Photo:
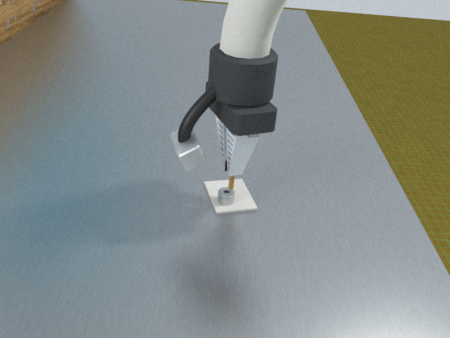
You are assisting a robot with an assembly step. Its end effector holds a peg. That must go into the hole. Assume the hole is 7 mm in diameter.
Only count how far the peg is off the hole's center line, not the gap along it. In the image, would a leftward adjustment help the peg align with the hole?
Yes

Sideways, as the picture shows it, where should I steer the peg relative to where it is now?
Further left
